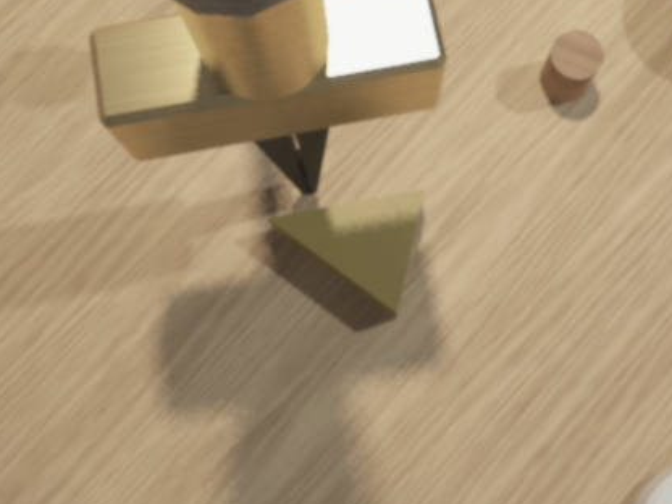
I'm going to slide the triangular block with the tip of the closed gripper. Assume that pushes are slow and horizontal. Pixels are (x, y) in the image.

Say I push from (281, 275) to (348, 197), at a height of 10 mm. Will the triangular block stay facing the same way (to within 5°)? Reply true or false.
false
